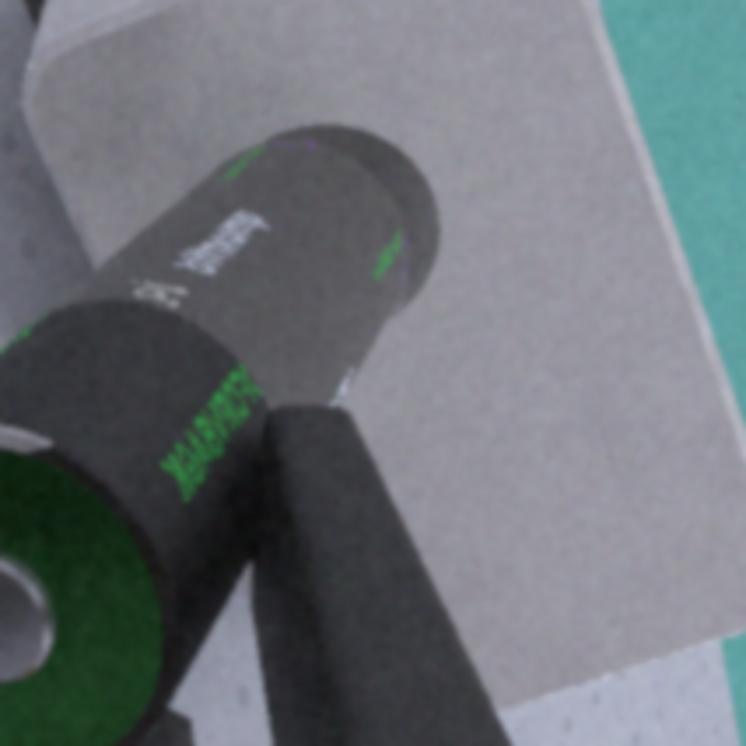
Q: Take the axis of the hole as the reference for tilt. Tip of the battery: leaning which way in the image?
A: Right
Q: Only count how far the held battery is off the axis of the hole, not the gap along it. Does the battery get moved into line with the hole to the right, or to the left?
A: right
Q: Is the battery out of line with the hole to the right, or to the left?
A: left
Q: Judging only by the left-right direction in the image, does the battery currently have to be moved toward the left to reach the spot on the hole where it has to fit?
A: No
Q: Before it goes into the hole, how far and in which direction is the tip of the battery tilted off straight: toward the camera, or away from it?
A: 9.3° away from the camera
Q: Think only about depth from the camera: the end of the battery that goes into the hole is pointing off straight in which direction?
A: Away from the camera
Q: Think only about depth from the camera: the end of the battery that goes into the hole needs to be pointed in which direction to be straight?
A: Toward the camera
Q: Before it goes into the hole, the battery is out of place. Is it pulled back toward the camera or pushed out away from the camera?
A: Pulled back
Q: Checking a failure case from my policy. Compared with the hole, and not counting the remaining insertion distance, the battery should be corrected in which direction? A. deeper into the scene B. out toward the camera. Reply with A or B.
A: A
